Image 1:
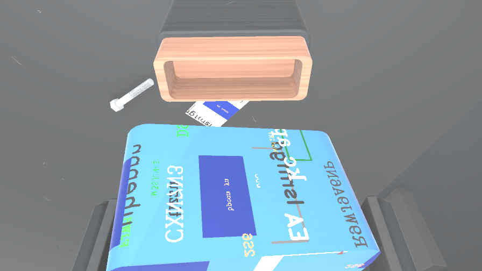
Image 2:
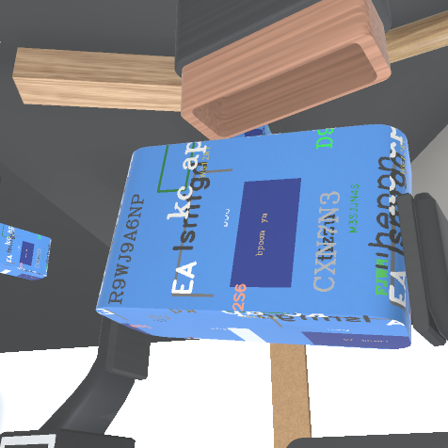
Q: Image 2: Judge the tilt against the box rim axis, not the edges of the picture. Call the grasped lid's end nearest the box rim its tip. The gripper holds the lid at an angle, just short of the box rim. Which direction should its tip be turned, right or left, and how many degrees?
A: Left, 8 degrees
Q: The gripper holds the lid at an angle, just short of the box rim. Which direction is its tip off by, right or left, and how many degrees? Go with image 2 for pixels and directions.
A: Right, 8 degrees
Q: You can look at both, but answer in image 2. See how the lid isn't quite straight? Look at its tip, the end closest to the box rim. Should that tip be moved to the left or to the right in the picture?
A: Left
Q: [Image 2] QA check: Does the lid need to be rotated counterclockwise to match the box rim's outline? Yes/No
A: Yes
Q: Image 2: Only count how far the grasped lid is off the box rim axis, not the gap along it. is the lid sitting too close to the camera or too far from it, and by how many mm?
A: too close to the camera, 8.0 mm
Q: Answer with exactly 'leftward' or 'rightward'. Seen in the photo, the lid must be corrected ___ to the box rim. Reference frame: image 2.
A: rightward
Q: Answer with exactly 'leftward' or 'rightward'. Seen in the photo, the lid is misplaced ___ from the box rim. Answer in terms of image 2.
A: leftward
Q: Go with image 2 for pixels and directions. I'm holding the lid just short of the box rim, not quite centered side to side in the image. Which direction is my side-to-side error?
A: Leftward.
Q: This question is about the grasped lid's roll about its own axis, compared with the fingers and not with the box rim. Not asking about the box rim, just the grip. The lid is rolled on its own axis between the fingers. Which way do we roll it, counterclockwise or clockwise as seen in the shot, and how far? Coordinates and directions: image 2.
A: Counterclockwise, 12°
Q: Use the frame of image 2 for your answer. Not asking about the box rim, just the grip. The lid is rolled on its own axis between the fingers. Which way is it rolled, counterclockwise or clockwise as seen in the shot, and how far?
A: Clockwise, 12°
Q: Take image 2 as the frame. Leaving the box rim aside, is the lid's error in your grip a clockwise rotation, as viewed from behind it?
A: Yes
